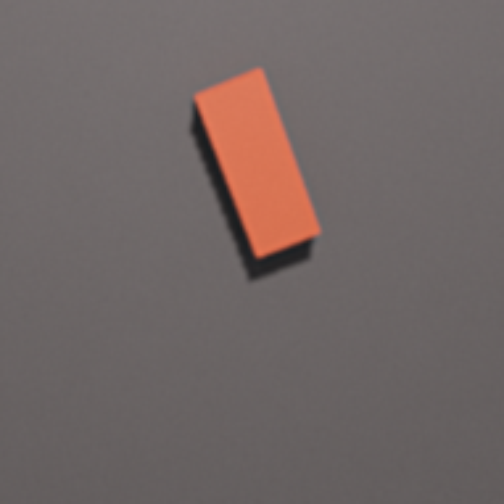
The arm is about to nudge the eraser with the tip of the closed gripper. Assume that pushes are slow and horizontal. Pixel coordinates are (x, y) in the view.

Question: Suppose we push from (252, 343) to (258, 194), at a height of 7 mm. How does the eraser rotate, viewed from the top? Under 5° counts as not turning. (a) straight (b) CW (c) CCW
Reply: a

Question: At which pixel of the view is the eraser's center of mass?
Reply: (257, 164)

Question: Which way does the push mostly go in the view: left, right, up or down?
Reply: up
